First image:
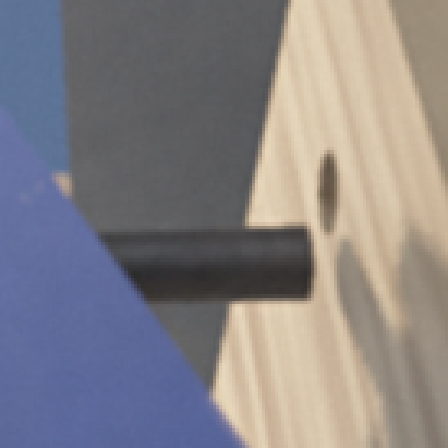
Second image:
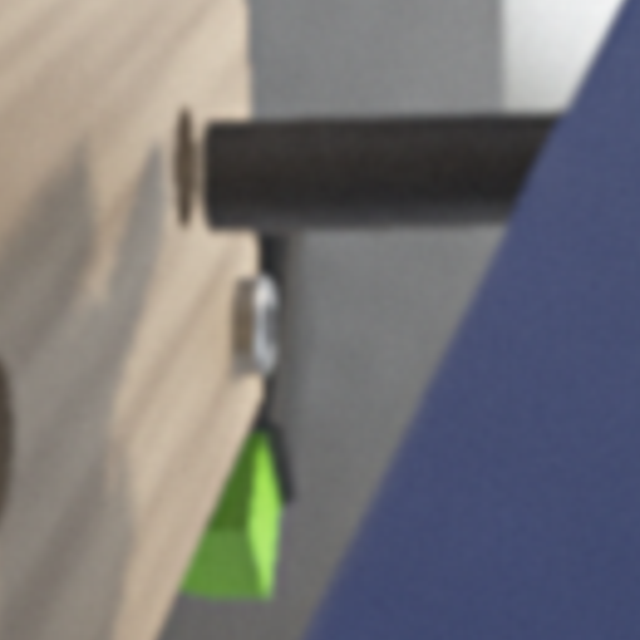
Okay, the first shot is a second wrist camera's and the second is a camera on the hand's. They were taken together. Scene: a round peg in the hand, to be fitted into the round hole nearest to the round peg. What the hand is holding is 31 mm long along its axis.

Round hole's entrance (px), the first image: (328, 193)
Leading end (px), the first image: (306, 262)
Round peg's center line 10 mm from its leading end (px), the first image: (138, 267)
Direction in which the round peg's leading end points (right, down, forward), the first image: [1.00, -0.03, -0.02]
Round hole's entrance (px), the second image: (185, 167)
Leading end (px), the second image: (210, 177)
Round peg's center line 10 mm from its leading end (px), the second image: (460, 170)
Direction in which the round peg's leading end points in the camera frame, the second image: [-1.00, 0.03, 0.01]
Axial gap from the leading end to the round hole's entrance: 1.9 mm
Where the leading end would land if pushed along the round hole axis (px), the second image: (161, 177)
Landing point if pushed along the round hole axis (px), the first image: (339, 262)
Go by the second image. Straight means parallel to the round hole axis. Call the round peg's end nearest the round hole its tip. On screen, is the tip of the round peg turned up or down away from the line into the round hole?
down
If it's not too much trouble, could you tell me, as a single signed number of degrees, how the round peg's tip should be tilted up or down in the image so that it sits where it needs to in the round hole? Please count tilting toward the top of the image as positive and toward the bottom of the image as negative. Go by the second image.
+2°
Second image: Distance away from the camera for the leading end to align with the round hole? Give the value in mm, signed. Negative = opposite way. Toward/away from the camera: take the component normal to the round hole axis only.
5.1
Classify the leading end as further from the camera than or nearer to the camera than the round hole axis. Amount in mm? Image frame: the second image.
5.1 mm nearer
